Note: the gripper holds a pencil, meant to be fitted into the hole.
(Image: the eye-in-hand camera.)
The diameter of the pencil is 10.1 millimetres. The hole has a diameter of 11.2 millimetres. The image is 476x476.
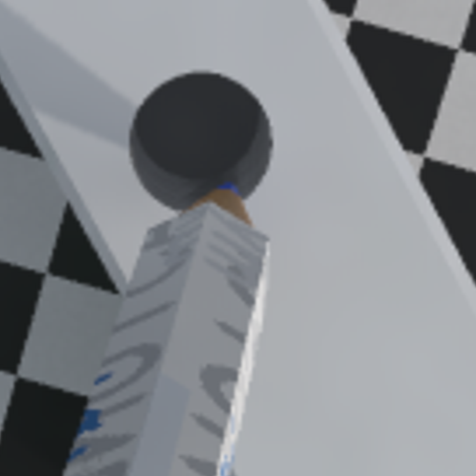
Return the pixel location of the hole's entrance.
(200, 143)

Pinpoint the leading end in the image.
(228, 188)

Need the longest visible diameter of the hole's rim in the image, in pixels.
144 px

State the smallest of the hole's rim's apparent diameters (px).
141 px

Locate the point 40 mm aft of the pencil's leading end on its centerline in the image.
(163, 424)

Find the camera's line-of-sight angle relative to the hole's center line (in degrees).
5.1°

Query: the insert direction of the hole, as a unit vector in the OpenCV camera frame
[0.04, -0.20, 0.98]

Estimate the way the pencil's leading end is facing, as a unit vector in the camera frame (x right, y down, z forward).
[0.17, -0.46, 0.87]

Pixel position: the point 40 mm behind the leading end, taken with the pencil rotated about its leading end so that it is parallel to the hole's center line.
(245, 258)

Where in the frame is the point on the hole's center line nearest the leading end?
(200, 144)

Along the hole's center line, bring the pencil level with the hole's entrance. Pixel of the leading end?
(228, 187)

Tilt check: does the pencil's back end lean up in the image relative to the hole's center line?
No

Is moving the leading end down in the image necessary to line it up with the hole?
No

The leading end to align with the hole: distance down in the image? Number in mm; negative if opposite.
-3.4

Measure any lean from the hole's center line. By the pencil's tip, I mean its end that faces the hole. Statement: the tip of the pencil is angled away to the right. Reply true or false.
true
